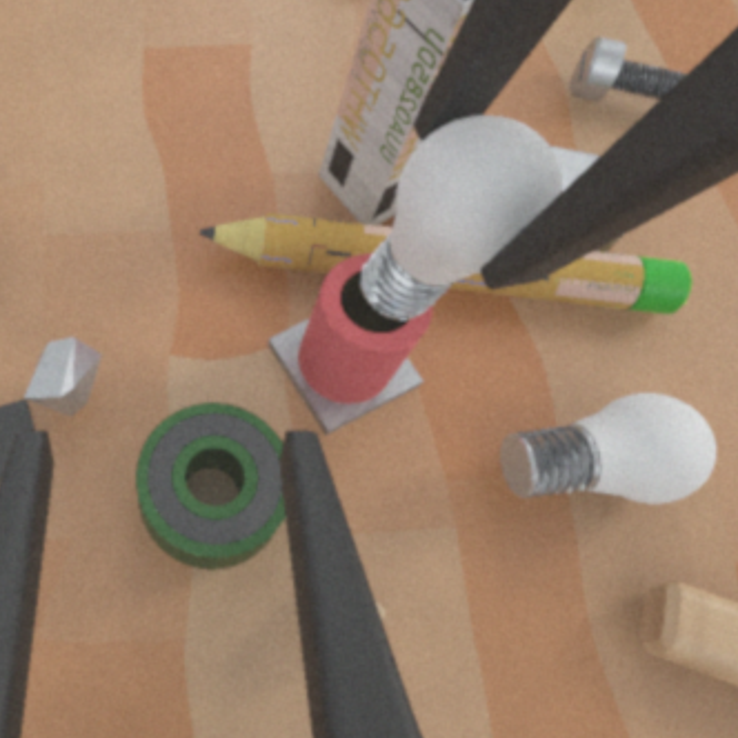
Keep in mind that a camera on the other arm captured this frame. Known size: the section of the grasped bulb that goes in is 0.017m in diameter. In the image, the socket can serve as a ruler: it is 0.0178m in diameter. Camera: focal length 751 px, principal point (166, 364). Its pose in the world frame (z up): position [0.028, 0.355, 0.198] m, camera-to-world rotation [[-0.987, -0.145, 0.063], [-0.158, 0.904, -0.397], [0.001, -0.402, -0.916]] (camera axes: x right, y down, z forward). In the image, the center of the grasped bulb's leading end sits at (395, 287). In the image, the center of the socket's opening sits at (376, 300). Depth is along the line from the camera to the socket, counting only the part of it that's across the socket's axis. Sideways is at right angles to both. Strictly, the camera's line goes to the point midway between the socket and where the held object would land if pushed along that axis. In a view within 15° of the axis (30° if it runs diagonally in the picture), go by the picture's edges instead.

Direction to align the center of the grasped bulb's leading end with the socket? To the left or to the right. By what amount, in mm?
2.2 mm left
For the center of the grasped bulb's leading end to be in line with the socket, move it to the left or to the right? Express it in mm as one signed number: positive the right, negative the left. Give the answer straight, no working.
-2.2
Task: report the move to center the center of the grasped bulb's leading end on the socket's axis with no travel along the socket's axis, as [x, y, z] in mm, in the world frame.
[1.3, -2.7, 0.0]
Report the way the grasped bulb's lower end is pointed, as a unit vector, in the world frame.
[0.14, 0.01, -0.99]
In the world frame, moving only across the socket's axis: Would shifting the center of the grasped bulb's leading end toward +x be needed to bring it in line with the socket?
Yes
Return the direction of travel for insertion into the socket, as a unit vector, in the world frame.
[0.00, 0.00, -1.00]
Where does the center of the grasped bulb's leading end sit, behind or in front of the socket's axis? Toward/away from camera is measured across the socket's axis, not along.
In front
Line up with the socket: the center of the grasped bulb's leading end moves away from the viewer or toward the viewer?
Away
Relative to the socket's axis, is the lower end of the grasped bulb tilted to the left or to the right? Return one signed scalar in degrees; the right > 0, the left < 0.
-8
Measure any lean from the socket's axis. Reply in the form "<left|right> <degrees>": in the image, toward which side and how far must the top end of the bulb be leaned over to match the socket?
left 8
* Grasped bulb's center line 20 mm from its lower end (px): (437, 240)
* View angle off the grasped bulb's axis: 38°
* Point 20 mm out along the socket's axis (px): (400, 256)
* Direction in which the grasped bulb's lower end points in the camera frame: [-0.15, 0.38, 0.91]
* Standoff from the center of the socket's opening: 11.3 mm
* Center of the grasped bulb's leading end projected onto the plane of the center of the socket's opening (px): (381, 311)
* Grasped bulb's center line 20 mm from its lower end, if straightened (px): (423, 238)
